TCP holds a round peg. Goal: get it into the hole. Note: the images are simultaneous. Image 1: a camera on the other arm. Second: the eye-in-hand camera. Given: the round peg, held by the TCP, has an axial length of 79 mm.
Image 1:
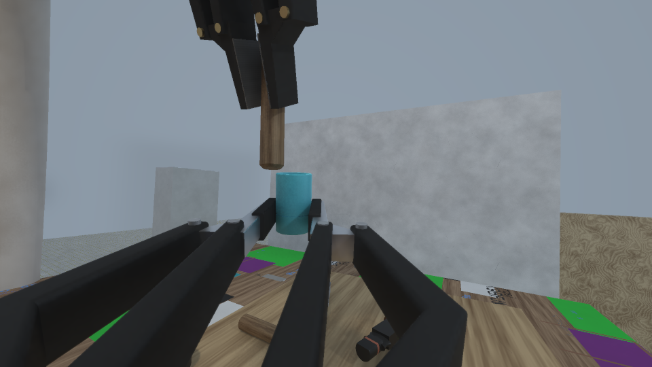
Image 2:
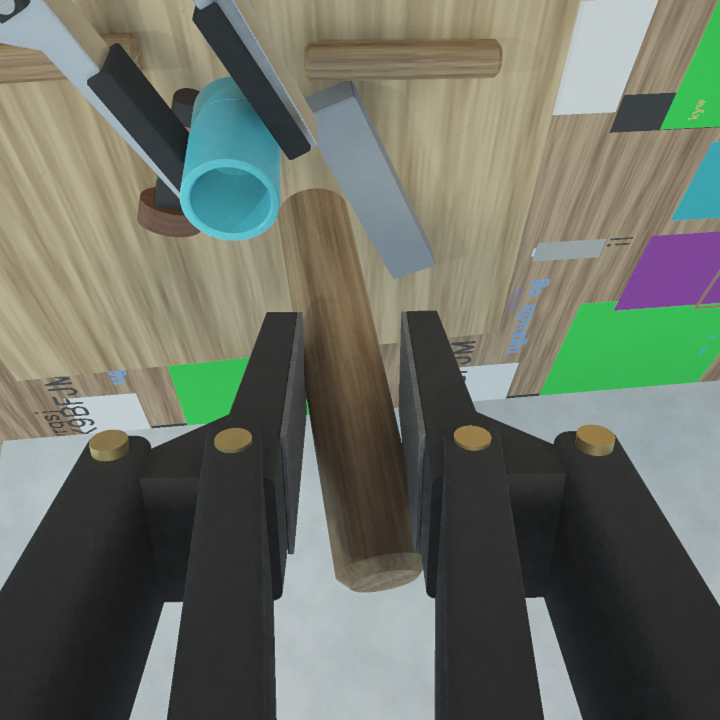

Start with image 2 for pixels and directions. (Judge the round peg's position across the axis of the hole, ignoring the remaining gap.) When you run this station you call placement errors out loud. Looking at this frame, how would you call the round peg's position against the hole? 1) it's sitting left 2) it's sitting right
2

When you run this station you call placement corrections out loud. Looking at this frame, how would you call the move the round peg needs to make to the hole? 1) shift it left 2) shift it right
1

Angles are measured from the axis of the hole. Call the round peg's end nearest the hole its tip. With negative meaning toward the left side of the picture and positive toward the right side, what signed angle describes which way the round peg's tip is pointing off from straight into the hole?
-7°

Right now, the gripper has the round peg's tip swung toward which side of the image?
Left

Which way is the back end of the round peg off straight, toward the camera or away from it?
Away from the camera, by 8°.
